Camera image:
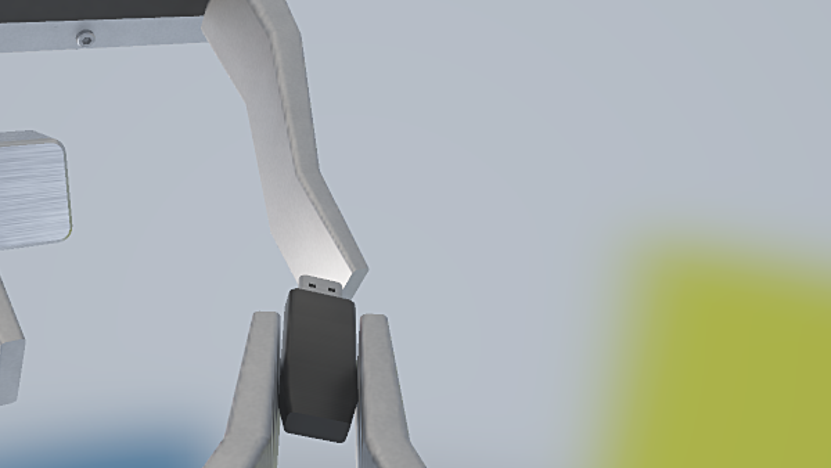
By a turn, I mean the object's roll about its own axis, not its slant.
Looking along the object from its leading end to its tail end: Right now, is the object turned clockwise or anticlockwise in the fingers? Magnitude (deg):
13° anticlockwise
